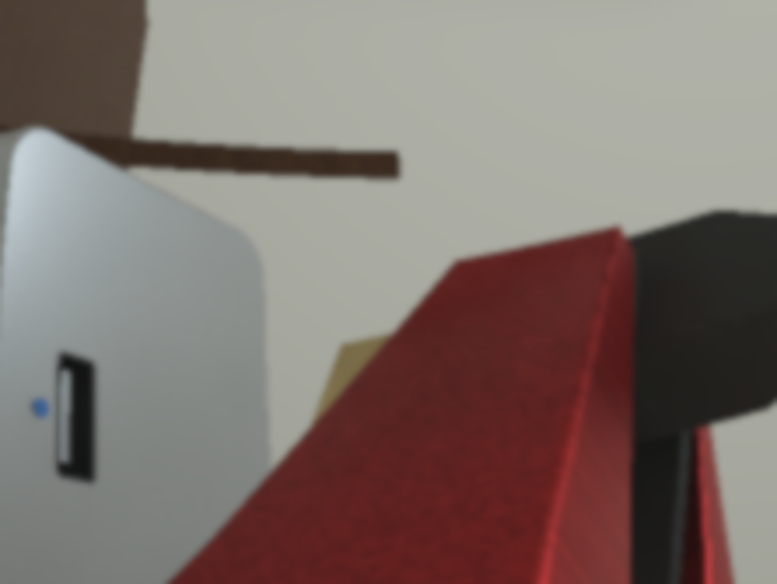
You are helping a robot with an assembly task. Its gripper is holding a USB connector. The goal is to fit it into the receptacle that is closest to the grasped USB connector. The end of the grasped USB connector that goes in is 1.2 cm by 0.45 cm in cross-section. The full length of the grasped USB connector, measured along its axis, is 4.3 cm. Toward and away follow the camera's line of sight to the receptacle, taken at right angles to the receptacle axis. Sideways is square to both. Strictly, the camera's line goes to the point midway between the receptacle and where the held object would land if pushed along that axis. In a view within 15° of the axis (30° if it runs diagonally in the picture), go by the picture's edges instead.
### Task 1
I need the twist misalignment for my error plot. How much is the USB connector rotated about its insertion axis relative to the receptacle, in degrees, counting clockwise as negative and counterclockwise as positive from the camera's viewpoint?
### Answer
-37.4°

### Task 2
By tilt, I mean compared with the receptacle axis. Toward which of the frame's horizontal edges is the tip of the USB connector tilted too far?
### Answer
Toward the bottom edge

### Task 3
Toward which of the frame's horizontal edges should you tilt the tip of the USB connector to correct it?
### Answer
Toward the top edge

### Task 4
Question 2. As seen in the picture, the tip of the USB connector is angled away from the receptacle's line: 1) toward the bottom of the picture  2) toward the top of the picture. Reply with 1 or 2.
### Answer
1

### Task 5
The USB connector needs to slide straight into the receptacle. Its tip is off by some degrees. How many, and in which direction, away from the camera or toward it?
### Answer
1.5 degrees, toward the camera.

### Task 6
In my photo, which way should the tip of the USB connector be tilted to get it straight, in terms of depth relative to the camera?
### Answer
Away from the camera

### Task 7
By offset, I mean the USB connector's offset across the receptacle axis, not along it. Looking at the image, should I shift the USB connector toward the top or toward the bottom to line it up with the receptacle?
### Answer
Shift it toward the top of the image.

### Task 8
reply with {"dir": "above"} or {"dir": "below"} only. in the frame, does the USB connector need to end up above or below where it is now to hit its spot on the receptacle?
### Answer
{"dir": "above"}
